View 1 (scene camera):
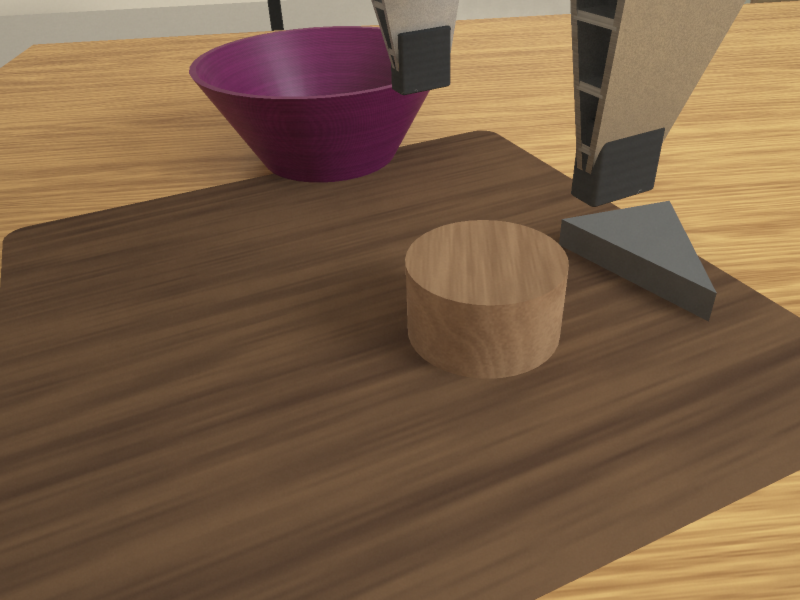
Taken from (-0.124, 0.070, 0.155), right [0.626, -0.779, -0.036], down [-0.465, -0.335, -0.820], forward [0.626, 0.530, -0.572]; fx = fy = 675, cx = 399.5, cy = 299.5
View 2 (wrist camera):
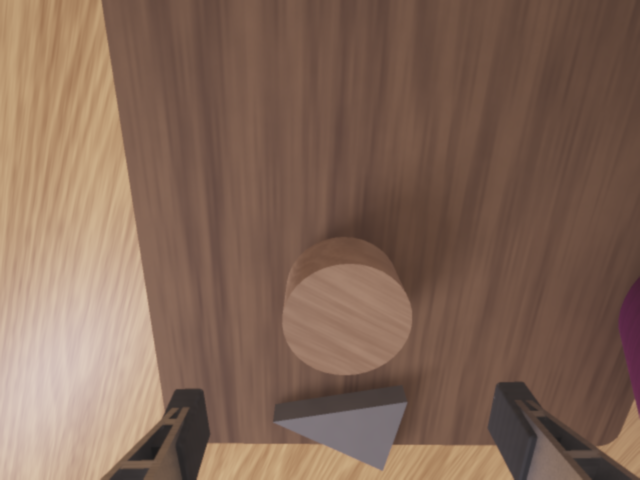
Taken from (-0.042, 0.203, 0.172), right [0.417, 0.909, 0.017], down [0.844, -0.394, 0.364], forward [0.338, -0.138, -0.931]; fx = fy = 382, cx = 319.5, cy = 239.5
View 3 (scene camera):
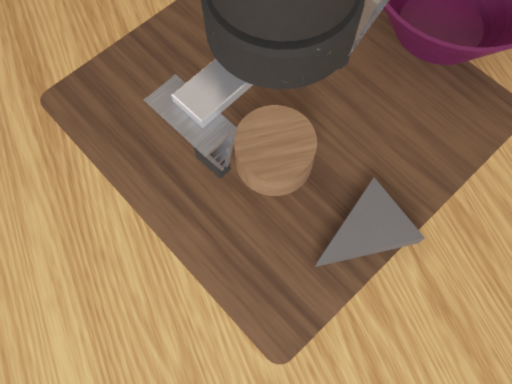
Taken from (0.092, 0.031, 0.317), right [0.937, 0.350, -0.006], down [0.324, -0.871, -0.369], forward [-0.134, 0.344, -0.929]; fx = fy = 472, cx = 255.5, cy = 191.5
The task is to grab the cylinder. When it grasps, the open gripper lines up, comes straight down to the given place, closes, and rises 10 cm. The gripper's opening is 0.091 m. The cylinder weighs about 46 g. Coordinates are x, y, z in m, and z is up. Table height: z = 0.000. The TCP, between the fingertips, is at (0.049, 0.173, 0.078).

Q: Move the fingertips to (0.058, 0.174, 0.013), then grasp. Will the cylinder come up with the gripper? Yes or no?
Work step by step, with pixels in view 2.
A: Open fingertips: (252, 320) and (439, 317)
Their height above the table: 0.013 m
Way in: clear.
The fingers overlap it by 0.017 m from their tips.
Width at the pads: 0.055 m
Once gripped, the pads press on it about 5° from head-on.
Weight: about 46 g
Center of mass: (344, 304), 0.009 m horizontally from the middle of where it's gripped
The pads can hold that.
Answer: Yes
